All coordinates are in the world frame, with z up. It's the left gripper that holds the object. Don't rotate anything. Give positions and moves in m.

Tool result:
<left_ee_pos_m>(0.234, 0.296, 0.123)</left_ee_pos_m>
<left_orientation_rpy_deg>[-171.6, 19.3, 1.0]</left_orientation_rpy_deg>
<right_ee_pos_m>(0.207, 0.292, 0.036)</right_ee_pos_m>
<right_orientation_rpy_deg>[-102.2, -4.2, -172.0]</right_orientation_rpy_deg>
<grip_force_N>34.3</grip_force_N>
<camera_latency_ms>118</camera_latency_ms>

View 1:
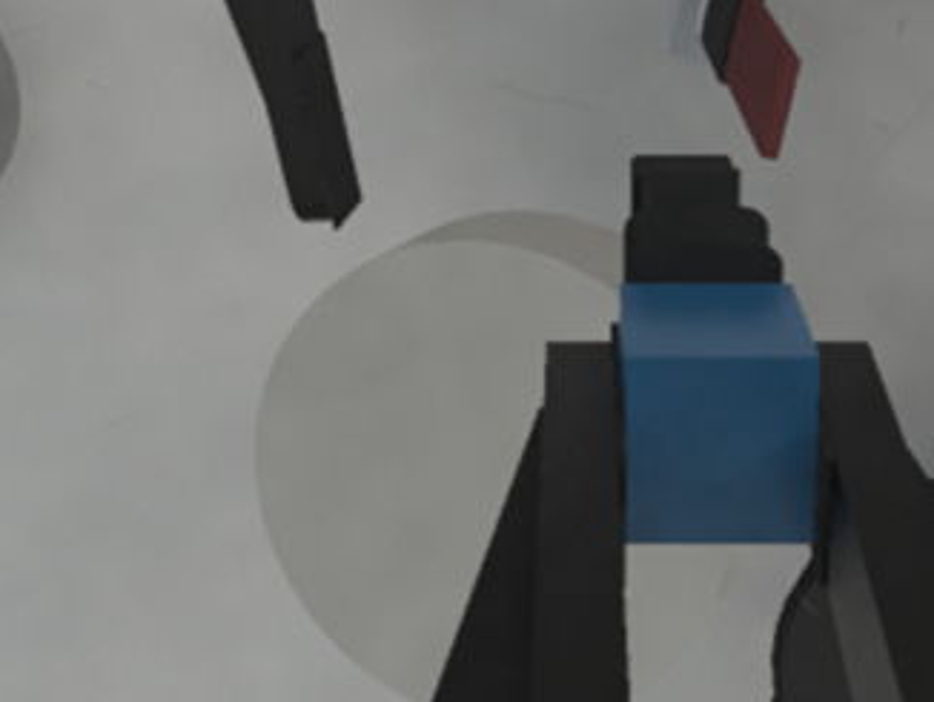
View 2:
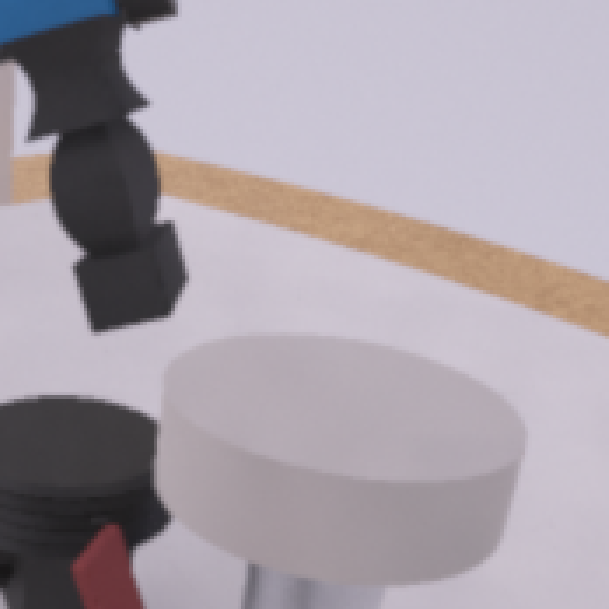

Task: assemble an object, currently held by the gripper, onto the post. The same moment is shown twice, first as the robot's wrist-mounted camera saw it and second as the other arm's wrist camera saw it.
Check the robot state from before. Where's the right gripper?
(0.207, 0.292, 0.036)
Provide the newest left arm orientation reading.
[-171.6, 19.3, 1.0]
